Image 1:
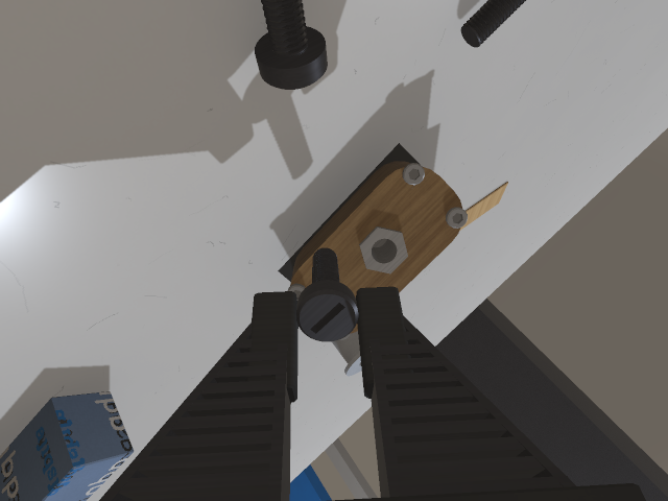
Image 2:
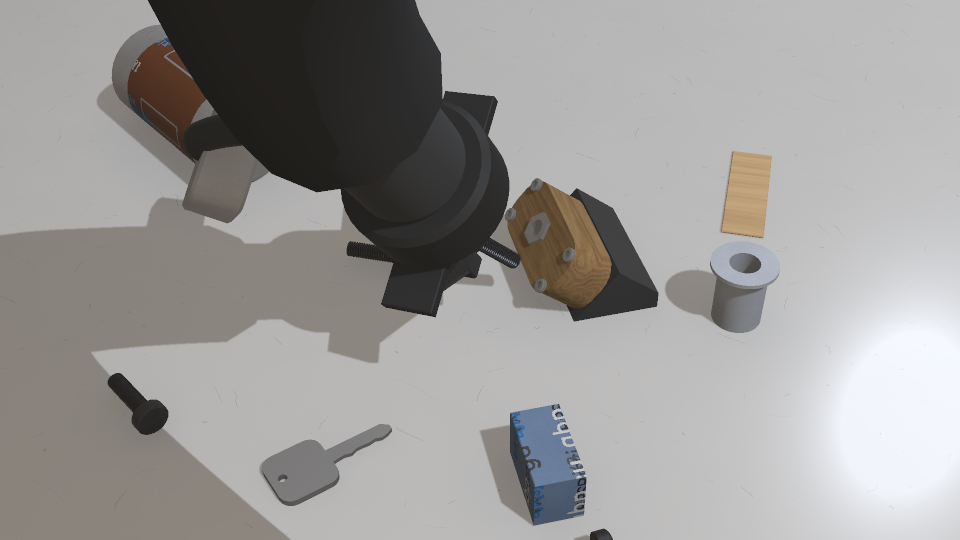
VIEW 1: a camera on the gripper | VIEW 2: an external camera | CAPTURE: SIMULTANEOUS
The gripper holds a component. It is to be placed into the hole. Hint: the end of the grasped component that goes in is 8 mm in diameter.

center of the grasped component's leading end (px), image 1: (324, 258)
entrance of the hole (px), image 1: (384, 251)
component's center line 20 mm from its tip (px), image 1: (326, 289)
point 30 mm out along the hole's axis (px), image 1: (401, 282)
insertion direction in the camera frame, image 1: [-0.03, -0.28, 0.96]
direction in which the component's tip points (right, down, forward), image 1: [-0.04, -0.42, 0.91]
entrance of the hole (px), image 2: (535, 227)
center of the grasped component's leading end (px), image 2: (515, 261)
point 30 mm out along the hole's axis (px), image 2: (489, 204)
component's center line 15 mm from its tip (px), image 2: (494, 249)
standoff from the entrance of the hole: 6.5 mm
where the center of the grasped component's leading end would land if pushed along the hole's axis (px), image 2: (525, 266)
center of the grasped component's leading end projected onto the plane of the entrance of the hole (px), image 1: (324, 252)
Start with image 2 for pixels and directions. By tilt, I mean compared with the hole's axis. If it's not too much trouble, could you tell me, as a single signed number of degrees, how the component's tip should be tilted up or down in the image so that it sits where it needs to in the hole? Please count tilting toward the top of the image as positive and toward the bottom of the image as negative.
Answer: +3°
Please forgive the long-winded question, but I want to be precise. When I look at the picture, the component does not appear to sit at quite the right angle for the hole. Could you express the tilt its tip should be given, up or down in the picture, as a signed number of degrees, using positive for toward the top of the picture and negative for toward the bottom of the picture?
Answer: +3°
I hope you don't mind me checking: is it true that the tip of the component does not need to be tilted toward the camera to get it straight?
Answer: No
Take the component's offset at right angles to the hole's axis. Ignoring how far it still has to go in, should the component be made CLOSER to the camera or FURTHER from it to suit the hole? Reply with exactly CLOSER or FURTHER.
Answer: FURTHER
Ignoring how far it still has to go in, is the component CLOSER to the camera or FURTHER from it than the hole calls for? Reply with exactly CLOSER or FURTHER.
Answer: CLOSER
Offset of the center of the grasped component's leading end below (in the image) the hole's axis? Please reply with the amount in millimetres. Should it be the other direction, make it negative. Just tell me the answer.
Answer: 19.0
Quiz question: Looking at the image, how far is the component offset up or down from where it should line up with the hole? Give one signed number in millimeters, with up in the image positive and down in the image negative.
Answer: -19.0 mm
